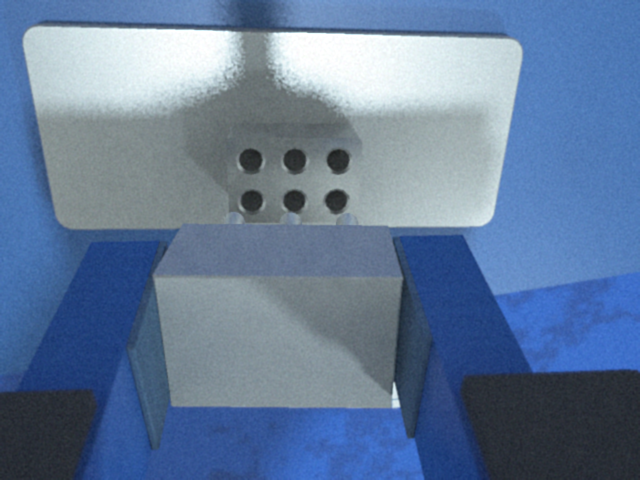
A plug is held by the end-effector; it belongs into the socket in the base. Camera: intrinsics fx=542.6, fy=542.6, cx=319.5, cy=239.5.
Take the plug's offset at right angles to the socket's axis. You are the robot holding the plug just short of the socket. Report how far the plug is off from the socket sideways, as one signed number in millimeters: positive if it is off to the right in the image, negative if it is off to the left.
-2.7 mm

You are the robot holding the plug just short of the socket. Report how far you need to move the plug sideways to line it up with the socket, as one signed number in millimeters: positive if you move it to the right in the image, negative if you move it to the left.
+2.7 mm

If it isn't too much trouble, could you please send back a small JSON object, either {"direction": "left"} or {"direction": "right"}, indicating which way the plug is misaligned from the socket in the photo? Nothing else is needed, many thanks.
{"direction": "left"}

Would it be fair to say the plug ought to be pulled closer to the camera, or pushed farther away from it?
pulled

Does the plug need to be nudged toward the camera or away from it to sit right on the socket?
Toward it

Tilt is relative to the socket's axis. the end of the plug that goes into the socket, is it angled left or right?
right
